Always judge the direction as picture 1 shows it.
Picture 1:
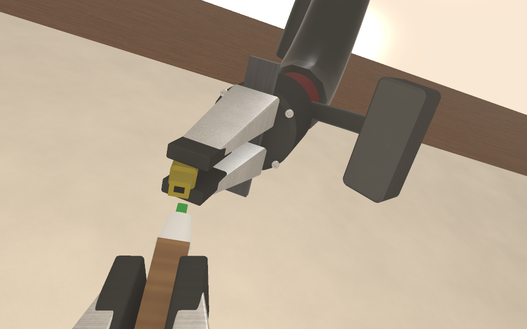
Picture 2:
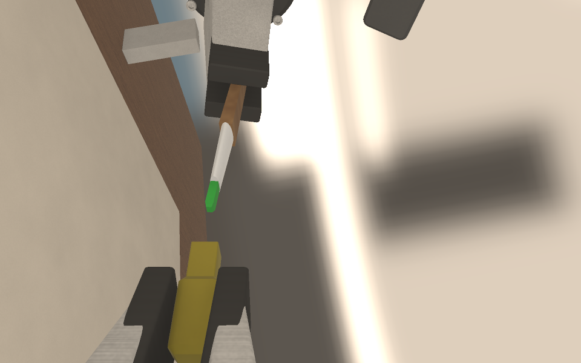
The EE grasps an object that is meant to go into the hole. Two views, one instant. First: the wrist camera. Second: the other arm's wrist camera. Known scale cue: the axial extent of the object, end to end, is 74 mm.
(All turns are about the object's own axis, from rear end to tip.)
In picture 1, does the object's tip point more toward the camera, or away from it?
Away

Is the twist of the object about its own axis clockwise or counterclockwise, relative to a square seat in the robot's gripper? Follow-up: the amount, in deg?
Clockwise, 11°
